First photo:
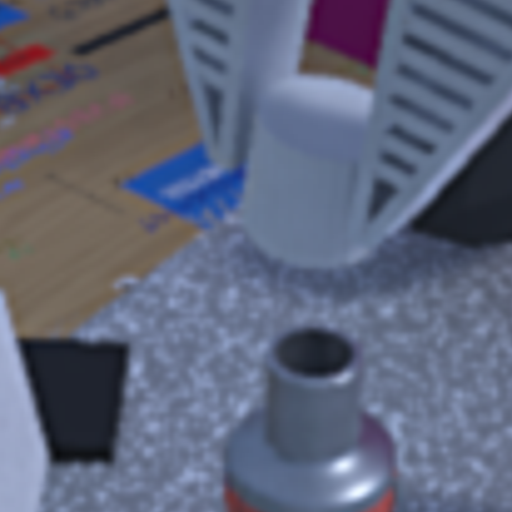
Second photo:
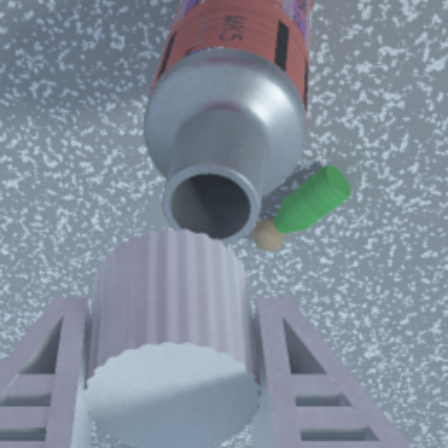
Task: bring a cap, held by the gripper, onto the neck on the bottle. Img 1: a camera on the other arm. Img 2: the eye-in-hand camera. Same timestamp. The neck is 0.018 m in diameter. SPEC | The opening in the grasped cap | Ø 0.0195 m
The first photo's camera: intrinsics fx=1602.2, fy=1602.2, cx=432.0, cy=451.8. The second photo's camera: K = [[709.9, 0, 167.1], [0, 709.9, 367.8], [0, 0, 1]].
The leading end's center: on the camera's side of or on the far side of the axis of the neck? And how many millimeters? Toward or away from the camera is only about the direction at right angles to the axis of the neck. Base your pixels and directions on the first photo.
far side, 3.9 mm

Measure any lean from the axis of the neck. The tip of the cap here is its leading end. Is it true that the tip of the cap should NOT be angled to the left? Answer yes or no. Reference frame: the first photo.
yes

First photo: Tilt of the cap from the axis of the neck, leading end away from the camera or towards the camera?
away

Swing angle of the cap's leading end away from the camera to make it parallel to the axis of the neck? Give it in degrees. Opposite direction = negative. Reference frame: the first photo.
-4
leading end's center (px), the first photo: [309, 224]
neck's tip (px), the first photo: [314, 352]
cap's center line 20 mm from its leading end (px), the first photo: [327, 129]
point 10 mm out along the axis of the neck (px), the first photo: [315, 308]
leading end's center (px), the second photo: [171, 290]
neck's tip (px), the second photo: [210, 208]
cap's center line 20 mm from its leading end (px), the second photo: [172, 389]
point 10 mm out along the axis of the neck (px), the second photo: [203, 243]
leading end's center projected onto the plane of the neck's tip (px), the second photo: [191, 195]
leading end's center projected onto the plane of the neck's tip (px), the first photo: [306, 339]

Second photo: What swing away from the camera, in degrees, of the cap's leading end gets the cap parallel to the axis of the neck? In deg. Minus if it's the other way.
-1
